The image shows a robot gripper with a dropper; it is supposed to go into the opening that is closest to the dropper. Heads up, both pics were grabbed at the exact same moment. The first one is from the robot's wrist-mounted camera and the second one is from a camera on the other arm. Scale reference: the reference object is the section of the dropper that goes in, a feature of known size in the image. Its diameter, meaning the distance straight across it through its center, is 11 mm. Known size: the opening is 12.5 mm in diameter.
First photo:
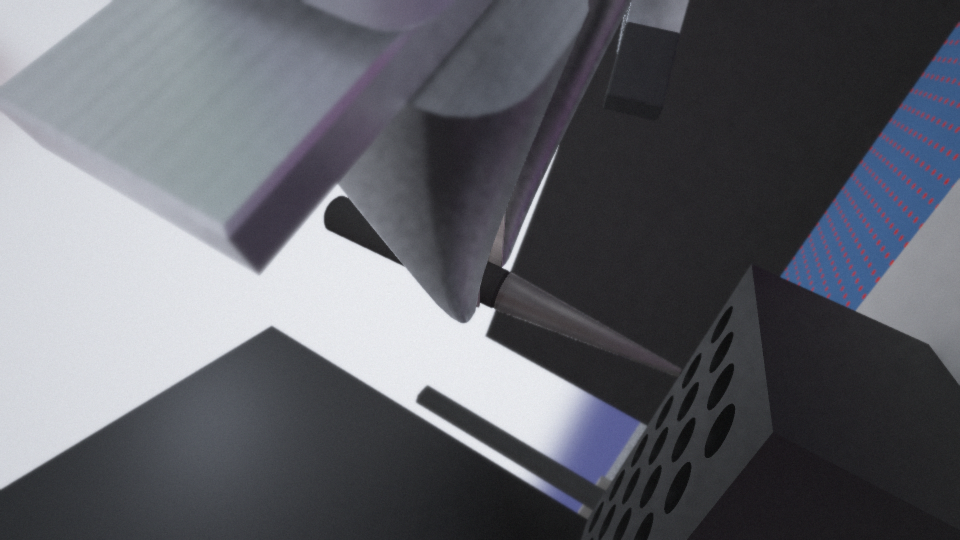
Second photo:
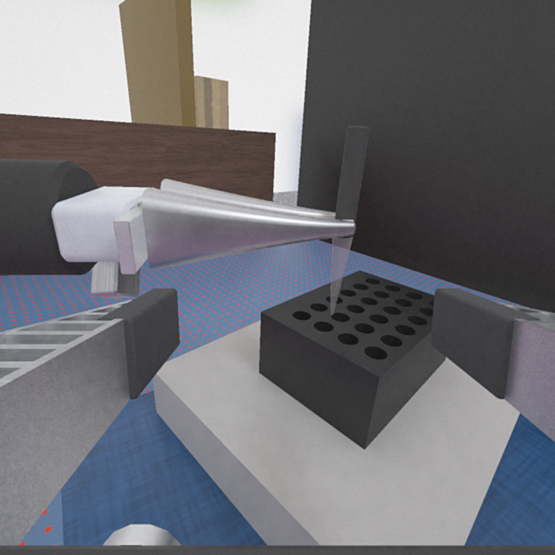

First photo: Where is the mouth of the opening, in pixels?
[720, 386]
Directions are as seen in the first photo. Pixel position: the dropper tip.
[679, 373]
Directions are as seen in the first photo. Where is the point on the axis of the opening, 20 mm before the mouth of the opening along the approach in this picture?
[641, 346]
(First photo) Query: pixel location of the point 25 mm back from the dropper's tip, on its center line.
[585, 329]
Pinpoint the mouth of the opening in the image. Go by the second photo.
[323, 326]
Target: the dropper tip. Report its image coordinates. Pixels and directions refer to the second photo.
[331, 314]
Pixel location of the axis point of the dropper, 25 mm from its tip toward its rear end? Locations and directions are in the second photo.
[337, 276]
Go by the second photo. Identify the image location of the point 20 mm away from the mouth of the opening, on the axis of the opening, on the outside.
[327, 297]
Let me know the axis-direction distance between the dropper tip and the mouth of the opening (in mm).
8.8
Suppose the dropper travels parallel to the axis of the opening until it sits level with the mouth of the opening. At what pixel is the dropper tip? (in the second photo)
[329, 326]
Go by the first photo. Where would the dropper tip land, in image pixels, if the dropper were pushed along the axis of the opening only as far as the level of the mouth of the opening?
[713, 390]
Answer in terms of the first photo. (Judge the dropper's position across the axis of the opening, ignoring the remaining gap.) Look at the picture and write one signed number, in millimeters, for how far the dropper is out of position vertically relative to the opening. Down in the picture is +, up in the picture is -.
+1.6 mm
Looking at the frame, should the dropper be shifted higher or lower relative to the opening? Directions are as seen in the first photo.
Higher
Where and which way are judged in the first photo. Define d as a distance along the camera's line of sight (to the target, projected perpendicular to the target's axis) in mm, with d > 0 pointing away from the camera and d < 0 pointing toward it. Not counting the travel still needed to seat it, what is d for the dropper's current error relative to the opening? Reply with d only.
3.7
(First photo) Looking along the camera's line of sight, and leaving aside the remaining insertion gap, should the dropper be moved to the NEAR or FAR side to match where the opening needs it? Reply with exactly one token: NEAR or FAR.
NEAR
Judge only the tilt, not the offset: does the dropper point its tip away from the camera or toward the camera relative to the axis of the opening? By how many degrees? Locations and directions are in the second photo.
2.6 degrees toward
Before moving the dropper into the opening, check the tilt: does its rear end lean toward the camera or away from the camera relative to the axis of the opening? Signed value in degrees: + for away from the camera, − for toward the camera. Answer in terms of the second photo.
2.6
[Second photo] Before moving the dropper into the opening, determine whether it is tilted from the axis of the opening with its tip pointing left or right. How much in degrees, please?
0.9 degrees left
